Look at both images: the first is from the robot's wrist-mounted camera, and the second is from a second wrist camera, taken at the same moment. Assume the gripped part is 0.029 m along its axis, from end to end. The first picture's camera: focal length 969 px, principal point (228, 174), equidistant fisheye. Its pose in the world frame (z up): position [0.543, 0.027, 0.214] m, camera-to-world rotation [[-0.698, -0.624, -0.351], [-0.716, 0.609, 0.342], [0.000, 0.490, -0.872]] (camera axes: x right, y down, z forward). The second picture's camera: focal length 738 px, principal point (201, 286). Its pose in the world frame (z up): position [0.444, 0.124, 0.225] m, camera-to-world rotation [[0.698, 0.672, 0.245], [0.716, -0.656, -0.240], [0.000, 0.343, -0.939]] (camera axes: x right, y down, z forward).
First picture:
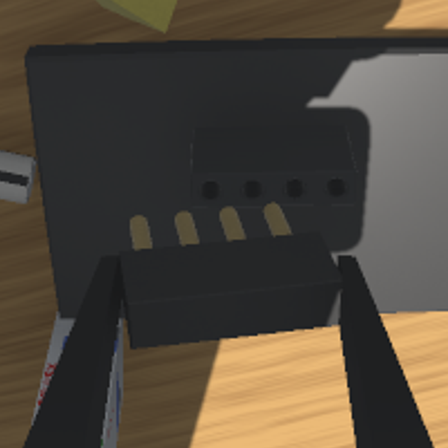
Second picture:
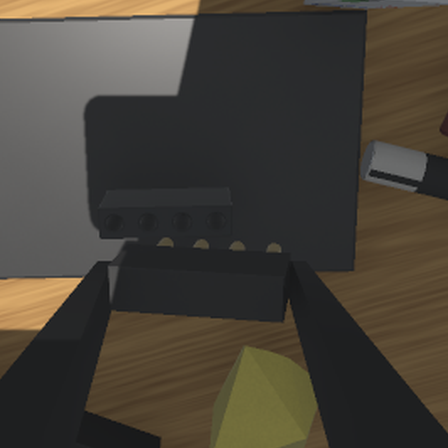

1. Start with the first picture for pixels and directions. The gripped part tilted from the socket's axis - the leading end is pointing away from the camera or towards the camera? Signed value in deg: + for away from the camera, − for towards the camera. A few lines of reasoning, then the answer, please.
If it were straight, the gripped part would be seen about 32° from end-on
It's seen about 32° from end-on
Its back end leans 32 - 32 = 0°
Answer: 0
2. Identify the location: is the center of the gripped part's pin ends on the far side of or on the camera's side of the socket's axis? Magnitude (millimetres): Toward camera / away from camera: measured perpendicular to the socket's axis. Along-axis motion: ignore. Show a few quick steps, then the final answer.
The first picture: leading end at (205, 216), socket at (273, 190)
The second picture: leading end at (219, 247), socket at (165, 222)
Let g be the gap along the axis, d the offset away from the first picture's camera, and s the offset to the right in the first picture
s ≈ -12.6 mm
In the first picture it looks 3.7 mm out along the axis: 0.51 g + 0.86 d + 0.06 s = 3.7
In the second picture it looks 3.1 mm out along the axis: 0.27 g - 0.94 d + 0.2 s = 3.1
Solving: g = 12.7 mm, d = -2.3 mm
Answer: Camera's side, 2.3 mm
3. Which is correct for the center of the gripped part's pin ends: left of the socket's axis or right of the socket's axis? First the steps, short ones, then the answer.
Leading end at (205, 216), socket at (273, 190)
Gap along the axis ≈ 12.9 mm
Pushed straight in, it lands at (207, 180)
Its miss has a component of 66.4 px left
Scale that way ≈ 5.29 px/mm
Offset = 66.4 / 5.29 = 12.6 mm
Answer: Left
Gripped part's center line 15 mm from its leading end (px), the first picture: (220, 263)
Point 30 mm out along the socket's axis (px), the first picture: (281, 282)
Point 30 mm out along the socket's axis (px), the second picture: (158, 262)
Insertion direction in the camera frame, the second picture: [0.00, -0.34, 0.94]
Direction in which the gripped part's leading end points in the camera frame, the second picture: [0.18, -0.35, 0.92]
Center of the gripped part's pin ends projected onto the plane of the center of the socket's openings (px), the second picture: (218, 231)
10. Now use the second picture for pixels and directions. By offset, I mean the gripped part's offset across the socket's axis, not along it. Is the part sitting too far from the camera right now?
Yes
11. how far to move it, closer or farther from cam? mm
closer, 1.4 mm
